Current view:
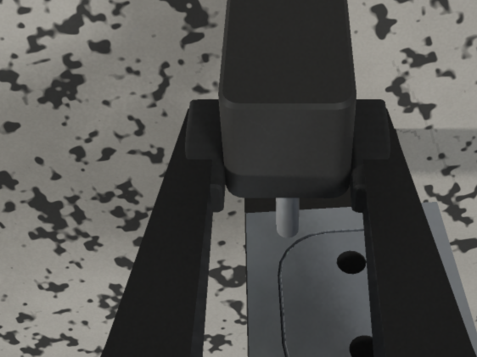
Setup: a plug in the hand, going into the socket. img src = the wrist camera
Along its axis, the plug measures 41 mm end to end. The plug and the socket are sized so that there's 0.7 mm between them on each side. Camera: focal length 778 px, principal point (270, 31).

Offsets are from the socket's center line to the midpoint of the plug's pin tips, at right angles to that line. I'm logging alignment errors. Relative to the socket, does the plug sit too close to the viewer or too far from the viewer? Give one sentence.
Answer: It sits too far from the viewer.

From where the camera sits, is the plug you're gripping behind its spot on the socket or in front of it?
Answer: Behind

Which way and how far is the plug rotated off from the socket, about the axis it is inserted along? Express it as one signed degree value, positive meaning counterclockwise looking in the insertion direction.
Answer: -3.5°

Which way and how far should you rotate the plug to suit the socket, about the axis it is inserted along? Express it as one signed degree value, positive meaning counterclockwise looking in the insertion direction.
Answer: +3.5°

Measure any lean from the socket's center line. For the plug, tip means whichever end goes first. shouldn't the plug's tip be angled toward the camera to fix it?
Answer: yes

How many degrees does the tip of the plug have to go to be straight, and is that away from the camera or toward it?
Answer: 6.9°, toward the camera

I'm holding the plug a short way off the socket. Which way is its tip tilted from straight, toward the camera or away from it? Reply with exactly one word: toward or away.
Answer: away

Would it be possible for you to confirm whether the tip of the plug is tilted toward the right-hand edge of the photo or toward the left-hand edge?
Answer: It is tilted toward the left-hand edge.

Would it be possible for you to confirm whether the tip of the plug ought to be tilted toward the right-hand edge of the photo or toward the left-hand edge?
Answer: It ought to be tilted toward the right-hand edge.

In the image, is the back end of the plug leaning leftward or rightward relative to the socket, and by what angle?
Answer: Rightward, 1.7°

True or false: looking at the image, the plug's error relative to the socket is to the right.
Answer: False

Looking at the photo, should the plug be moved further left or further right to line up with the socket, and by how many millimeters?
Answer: Further right, 13.6 mm

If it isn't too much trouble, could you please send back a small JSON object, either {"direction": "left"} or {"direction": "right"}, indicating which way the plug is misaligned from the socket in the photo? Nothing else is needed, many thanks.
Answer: {"direction": "left"}
